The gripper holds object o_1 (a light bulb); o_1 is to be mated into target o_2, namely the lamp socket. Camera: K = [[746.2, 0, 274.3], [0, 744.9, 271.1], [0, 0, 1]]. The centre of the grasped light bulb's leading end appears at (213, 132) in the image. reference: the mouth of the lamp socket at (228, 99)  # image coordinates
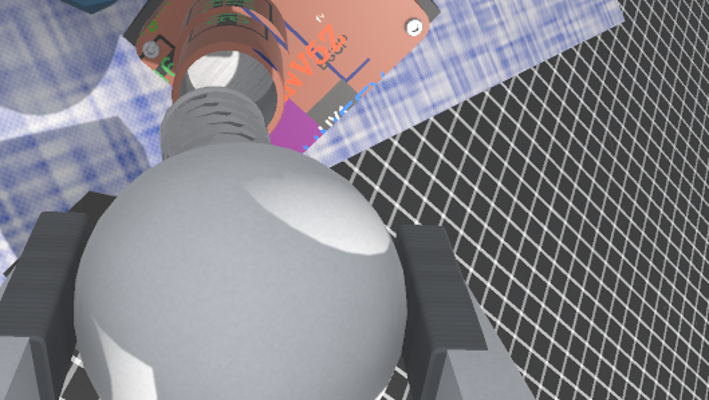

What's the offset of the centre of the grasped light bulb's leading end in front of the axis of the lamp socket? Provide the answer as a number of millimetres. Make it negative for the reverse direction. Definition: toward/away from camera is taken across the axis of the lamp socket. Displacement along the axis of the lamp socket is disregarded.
2.7

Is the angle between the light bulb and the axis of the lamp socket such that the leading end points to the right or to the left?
Left

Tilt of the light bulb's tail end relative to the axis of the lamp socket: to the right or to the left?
Right

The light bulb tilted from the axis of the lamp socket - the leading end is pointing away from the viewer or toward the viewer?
Toward

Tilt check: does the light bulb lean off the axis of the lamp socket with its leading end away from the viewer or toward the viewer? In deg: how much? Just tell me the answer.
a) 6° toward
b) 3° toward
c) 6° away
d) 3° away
a

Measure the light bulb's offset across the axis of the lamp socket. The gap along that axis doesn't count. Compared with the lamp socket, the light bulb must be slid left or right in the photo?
Right

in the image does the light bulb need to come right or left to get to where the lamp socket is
right

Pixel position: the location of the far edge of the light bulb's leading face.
(208, 173)

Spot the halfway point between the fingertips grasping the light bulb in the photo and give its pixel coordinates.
(243, 253)

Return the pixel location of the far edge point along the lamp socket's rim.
(223, 143)

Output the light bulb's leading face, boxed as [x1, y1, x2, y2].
[163, 87, 262, 173]

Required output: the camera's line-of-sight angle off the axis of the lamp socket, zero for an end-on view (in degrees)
22°

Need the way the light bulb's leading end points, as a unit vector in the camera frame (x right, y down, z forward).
[-0.15, -0.66, 0.73]

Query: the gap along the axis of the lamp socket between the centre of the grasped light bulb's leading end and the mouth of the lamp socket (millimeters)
28.6 mm

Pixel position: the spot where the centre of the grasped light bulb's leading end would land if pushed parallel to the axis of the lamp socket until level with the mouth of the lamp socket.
(219, 88)

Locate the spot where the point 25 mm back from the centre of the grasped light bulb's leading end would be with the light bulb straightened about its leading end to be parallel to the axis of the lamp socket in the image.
(207, 181)

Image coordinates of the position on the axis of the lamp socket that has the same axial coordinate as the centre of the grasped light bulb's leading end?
(224, 143)

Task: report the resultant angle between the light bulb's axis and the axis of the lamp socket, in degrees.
10°
